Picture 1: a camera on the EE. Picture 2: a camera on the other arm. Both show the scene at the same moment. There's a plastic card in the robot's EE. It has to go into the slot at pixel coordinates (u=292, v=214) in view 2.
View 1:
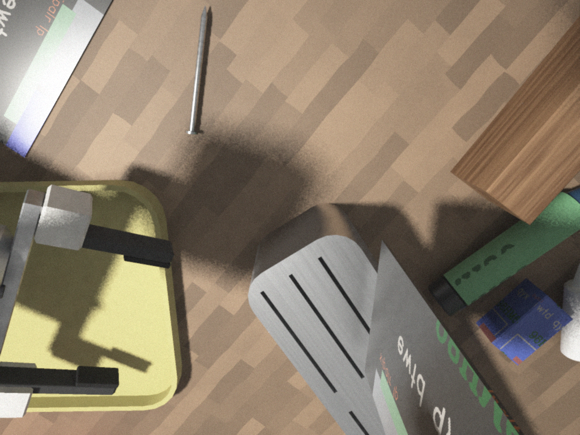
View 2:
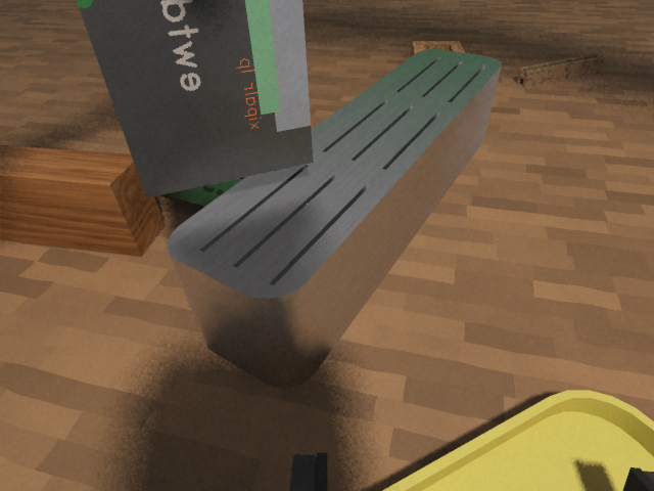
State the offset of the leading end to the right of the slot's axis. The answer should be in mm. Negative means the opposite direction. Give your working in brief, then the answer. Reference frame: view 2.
Leading end at (233, 179), slot at (292, 214)
Gap along the axis ≈ 8.4 mm
Pushed straight in, it lands at (238, 200)
Its miss has a component of 50.8 px to the left
Scale that way ≈ 3.08 px/mm
Offset = 50.8 / 3.08 = 16.5 mm
Answer: -16.5

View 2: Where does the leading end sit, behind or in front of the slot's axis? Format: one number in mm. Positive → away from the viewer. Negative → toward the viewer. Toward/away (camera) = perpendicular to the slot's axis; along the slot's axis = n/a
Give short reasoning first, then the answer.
View 2: leading end at (233, 179), slot at (292, 214)
View 1: leading end at (373, 308), slot at (328, 328)
Let g be the gap along the axis, d the offset away from view 2's camera, and s the offset to the right in view 2
s ≈ -16.5 mm
In view 2 it looks 13.4 mm out along the axis: 0.8 g + 0.6 d + 0.05 s = 13.4
In view 1 it looks 17.6 mm across the axis (right is positive): 0.93 d - 0.37 s = 17.6
Solving: g = 8.5 mm, d = 12.4 mm
Answer: 12.4

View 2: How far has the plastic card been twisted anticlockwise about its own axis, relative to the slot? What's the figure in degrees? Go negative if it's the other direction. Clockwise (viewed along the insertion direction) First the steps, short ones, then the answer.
Across its leading end, its midline runs from (151, 196) to (308, 163)
Matched to the slot, that would run from (172, 219) to (282, 147)
So it's rolled about 36° clockwise
Answer: -36

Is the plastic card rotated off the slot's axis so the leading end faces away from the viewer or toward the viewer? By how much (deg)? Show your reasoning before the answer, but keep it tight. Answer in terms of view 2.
If it were straight, the plastic card would be seen about 58° from end-on
It's seen about 62° from end-on
Its back end leans 62 - 58 = 4° away from the viewer, so its leading end points toward the viewer
Answer: toward, 4°
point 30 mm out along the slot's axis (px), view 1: (335, 377)
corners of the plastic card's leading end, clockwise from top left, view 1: (381, 243), (383, 243), (367, 367), (364, 367)
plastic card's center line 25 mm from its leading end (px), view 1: (392, 349)
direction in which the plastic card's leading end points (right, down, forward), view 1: [-0.05, -0.31, 0.95]
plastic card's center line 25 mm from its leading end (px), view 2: (218, 102)
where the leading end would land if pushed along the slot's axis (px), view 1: (369, 297)

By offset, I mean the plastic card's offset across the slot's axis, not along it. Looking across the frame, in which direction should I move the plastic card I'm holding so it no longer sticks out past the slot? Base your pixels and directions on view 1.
To the left.
